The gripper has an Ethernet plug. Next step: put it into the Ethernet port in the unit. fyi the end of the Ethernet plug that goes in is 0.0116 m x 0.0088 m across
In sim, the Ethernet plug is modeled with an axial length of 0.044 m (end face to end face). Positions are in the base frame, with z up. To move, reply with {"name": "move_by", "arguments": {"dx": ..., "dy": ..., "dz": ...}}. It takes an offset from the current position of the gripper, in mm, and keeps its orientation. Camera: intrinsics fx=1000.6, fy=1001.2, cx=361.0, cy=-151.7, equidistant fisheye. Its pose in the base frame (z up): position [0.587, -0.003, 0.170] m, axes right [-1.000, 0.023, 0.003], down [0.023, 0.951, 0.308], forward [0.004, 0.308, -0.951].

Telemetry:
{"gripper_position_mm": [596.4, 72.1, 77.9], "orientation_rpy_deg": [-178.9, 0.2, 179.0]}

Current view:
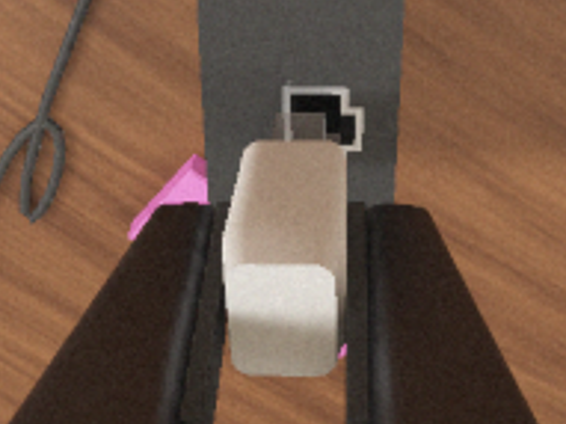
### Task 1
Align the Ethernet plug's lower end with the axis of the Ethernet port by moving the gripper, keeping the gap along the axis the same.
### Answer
{"name": "move_by", "arguments": {"dx": -1.8, "dy": 0.1, "dz": 0.0}}
